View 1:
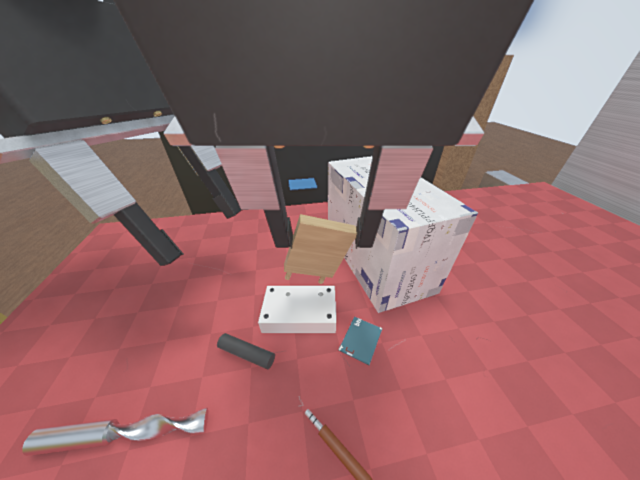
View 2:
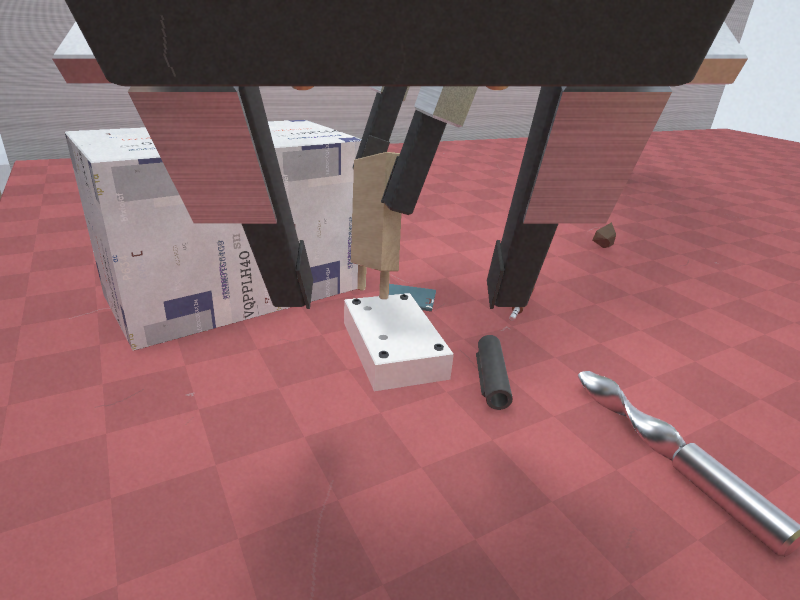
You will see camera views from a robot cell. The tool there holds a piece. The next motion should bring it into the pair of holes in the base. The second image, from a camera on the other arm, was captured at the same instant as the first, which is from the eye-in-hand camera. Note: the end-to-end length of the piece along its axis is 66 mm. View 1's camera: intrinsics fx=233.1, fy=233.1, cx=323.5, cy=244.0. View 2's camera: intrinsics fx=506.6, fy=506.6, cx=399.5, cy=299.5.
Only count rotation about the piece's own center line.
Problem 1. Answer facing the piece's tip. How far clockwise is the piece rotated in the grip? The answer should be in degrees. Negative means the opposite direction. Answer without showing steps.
5
